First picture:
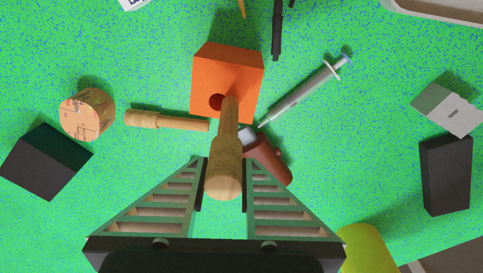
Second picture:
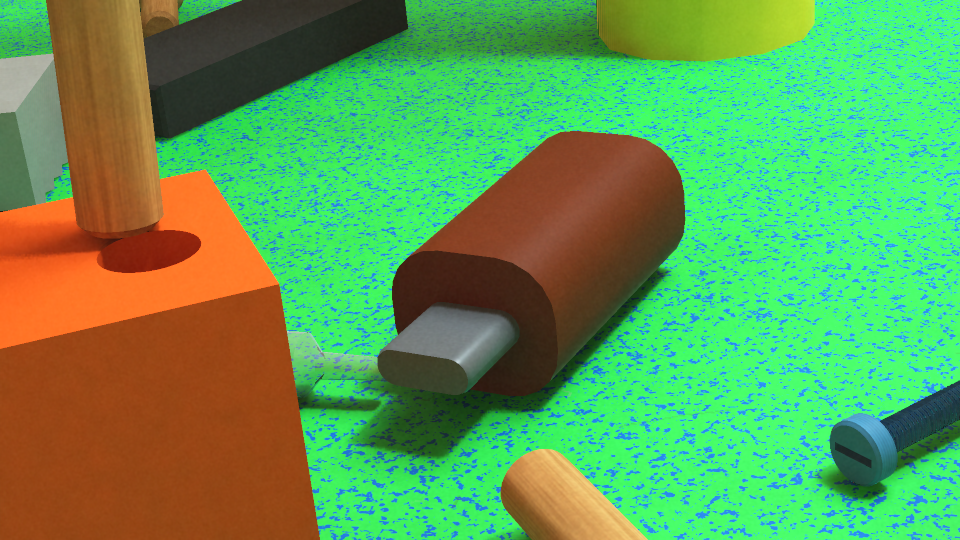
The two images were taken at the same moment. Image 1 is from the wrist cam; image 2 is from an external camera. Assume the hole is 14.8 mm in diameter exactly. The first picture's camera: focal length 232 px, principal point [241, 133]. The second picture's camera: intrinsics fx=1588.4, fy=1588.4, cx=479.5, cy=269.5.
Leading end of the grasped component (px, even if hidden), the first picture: [230, 102]
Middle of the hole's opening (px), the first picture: [218, 102]
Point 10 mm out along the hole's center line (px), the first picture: [216, 108]
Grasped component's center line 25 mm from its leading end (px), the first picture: [229, 119]
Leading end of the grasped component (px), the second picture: [121, 227]
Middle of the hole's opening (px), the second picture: [149, 250]
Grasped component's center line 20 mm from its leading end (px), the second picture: [104, 95]
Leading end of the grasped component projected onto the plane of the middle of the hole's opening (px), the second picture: [122, 232]
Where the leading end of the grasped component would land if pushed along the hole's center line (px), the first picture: [230, 101]
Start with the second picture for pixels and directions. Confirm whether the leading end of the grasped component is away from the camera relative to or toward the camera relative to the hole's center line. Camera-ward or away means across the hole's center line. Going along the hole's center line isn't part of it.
Away
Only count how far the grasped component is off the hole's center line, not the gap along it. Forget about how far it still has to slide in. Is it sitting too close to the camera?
No
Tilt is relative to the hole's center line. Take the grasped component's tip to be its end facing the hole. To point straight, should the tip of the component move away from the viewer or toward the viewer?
away
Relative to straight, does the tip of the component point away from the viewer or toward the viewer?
toward
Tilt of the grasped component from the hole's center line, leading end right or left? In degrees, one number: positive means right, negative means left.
-4
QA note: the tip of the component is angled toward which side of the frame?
Left
